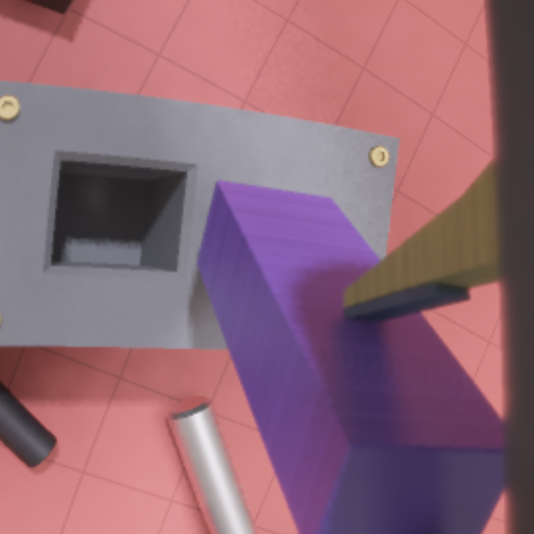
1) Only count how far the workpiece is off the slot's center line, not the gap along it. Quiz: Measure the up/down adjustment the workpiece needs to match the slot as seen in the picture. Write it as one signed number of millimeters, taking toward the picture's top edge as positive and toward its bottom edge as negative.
+2.8 mm
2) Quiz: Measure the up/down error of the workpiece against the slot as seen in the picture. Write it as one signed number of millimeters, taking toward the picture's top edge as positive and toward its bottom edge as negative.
-2.8 mm
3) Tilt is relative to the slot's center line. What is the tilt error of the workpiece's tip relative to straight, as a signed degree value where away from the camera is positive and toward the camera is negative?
+8°
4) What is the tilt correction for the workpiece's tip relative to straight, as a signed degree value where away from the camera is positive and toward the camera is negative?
-8°
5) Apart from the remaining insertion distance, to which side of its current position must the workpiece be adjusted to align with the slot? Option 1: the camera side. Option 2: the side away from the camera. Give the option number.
1
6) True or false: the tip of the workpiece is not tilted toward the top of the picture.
False
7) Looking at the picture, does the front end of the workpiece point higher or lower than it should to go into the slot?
higher
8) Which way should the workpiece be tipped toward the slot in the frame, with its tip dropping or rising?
dropping
